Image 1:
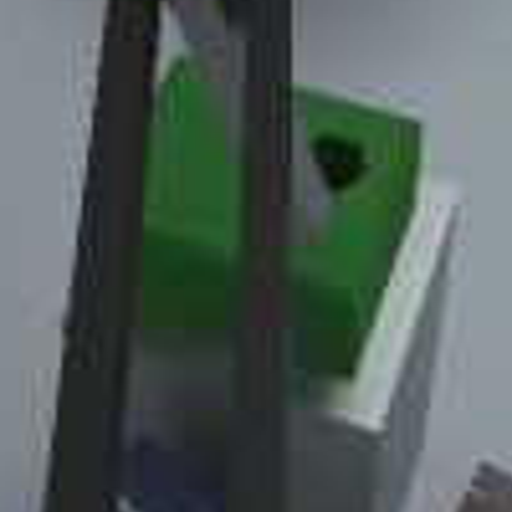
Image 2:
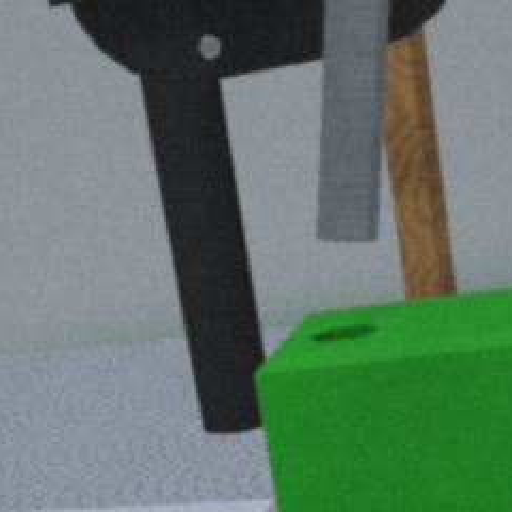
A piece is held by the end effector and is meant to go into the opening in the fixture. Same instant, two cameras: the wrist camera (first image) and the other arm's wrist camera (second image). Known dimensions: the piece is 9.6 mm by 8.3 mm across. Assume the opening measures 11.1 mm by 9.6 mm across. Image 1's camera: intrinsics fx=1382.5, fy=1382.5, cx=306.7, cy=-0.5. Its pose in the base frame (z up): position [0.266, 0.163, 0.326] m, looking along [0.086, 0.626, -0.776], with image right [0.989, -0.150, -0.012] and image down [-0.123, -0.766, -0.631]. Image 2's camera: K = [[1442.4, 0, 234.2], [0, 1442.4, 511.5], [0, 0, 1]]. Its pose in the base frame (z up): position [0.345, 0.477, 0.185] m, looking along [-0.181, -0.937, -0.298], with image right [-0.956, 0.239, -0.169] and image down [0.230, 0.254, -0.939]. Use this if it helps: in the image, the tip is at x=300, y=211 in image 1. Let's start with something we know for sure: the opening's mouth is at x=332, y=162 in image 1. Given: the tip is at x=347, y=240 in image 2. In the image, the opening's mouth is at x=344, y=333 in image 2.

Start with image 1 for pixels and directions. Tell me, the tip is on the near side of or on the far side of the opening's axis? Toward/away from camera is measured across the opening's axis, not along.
near side
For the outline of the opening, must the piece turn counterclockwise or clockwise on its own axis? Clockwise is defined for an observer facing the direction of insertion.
clockwise
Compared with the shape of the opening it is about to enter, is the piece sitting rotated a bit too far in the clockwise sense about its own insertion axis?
No
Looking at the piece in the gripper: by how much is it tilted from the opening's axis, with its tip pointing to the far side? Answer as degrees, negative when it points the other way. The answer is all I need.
1
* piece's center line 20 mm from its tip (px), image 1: x=268, y=137
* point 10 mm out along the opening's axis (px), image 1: x=332, y=126
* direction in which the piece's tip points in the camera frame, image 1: [0.21, 0.60, 0.77]
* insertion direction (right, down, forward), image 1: [0.01, 0.63, 0.78]
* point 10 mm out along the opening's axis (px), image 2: x=334, y=265
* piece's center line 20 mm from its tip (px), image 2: x=353, y=105
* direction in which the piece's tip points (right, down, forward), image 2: [-0.02, 0.96, 0.26]
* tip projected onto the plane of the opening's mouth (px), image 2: x=357, y=311
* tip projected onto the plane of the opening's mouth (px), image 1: x=301, y=250
